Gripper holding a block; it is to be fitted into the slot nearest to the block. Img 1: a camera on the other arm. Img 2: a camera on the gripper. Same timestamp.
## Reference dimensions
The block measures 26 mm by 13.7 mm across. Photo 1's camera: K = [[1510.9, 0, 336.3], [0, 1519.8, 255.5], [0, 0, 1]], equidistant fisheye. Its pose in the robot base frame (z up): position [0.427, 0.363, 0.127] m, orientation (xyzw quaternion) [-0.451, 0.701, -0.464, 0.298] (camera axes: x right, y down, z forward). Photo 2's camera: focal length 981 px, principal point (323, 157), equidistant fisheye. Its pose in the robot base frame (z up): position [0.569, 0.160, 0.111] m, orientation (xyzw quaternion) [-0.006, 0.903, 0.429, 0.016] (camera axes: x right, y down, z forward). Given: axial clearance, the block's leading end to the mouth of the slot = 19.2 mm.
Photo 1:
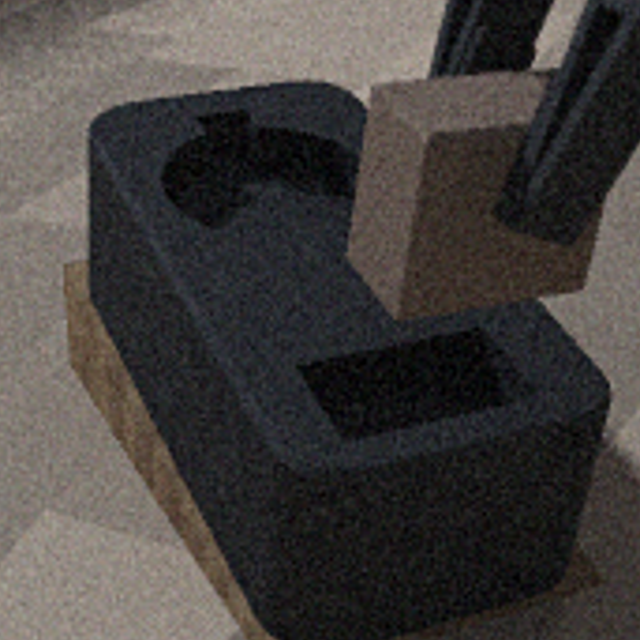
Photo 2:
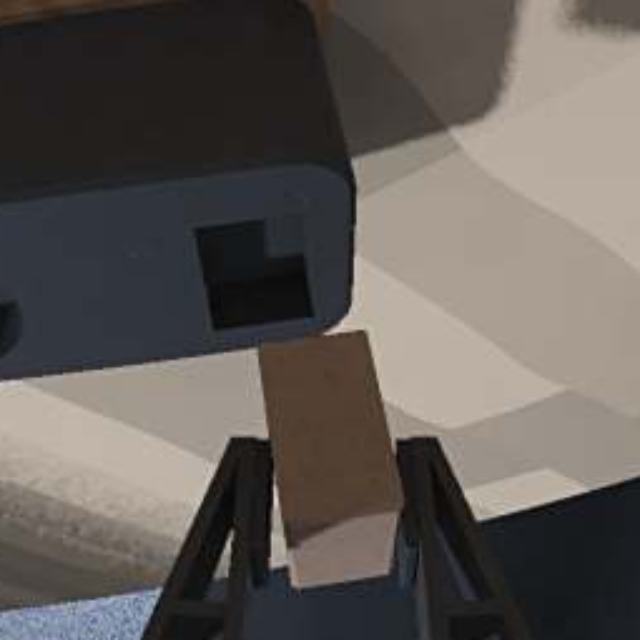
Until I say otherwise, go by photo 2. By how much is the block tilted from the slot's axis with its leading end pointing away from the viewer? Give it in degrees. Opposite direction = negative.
2.5
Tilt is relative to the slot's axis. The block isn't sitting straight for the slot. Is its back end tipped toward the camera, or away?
Toward
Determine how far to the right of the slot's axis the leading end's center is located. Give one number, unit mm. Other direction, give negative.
4.8
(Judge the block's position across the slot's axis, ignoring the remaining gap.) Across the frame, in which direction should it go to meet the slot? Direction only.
left
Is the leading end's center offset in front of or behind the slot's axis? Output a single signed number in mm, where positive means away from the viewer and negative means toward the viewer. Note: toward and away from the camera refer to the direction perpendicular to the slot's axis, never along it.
-1.3
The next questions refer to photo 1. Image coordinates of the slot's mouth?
(418, 381)
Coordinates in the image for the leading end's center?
(465, 278)
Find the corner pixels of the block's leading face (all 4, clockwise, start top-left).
(354, 264), (525, 240), (574, 292), (397, 321)
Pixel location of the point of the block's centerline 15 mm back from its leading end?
(486, 171)
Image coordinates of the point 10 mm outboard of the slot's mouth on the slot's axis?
(427, 319)
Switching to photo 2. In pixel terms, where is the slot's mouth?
(258, 276)
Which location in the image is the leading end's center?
(313, 383)
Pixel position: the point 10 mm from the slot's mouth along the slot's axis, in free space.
(268, 335)
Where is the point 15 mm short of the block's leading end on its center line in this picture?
(331, 484)
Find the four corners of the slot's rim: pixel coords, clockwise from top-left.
(193, 228), (312, 211), (314, 316), (213, 331)
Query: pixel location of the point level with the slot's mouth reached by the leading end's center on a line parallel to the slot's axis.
(290, 266)
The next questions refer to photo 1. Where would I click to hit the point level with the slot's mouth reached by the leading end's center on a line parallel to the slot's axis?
(445, 400)
